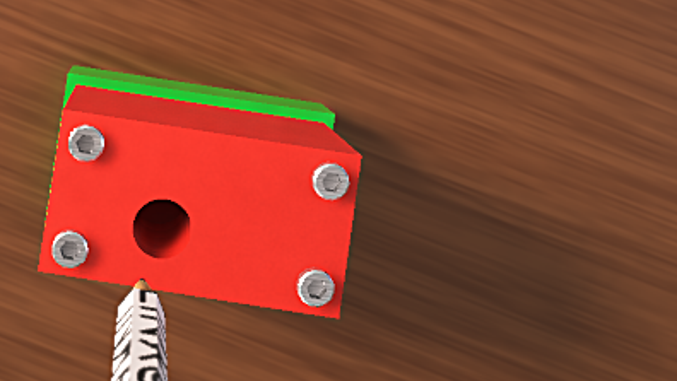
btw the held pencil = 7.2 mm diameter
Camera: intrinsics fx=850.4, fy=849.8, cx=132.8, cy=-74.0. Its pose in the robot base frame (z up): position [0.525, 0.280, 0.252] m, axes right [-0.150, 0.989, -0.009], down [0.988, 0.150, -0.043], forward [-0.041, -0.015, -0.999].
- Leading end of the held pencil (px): (142, 280)
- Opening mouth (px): (162, 228)
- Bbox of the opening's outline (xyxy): [132, 198, 191, 258]
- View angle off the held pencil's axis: 23°
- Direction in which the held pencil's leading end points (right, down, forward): [0.02, -0.01, 1.00]
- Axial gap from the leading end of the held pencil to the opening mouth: 22.7 mm
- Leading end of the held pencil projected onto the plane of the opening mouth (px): (142, 236)
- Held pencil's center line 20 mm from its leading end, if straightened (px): (142, 332)
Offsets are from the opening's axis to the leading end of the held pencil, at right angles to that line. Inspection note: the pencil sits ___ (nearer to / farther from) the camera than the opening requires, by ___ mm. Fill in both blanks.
Farther from, 1.2 mm
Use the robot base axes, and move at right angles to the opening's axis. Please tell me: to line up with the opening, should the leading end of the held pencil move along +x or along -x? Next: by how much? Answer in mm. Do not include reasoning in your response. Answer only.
2.0 mm -x
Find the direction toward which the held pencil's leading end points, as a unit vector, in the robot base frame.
[-0.06, 0.00, -1.00]
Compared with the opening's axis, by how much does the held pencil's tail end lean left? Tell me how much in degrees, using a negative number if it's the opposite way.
1
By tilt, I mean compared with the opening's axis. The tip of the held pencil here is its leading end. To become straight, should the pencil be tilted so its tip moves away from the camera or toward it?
It should be tilted so its tip moves away from the camera.
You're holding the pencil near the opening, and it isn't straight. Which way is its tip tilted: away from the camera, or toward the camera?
toward
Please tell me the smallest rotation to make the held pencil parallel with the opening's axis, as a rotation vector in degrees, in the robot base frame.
[0, -3, 0]
